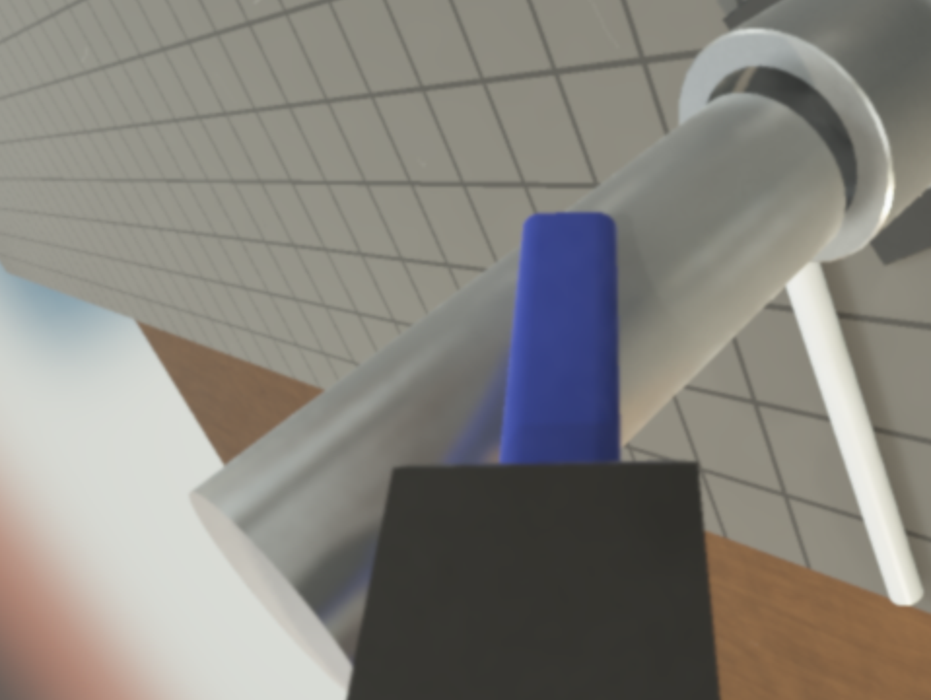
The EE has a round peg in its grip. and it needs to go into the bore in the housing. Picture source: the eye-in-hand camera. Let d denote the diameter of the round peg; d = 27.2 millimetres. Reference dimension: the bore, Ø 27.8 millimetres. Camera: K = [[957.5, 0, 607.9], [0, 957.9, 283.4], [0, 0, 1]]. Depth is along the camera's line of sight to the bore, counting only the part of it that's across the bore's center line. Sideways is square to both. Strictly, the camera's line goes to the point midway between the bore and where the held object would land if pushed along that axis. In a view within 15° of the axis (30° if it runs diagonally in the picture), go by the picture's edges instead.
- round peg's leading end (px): x=763, y=177
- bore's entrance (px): x=776, y=153
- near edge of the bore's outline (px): x=834, y=108
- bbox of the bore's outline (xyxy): [703, 66, 857, 234]
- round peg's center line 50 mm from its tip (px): x=529, y=379
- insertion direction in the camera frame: [0.67, -0.50, 0.55]
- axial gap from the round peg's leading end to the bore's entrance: 5 mm
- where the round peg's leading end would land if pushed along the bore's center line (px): x=784, y=161

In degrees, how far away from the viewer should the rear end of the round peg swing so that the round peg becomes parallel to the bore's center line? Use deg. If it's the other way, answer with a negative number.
-1

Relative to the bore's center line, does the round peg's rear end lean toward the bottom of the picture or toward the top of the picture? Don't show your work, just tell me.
down

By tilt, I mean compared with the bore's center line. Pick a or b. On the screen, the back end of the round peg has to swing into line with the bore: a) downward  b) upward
b
